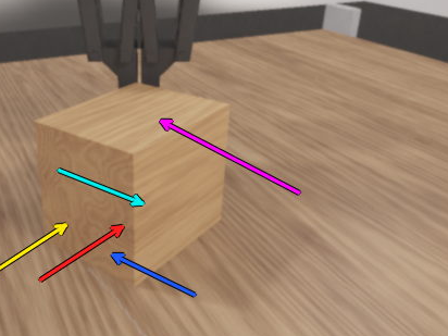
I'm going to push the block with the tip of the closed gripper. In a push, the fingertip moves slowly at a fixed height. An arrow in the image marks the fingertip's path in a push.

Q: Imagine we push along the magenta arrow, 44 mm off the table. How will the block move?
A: It slides, and turns counterclockwise by about 50° (seen from above).

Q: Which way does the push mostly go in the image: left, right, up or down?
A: left

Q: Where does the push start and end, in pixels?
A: From (298, 192) to (161, 121)
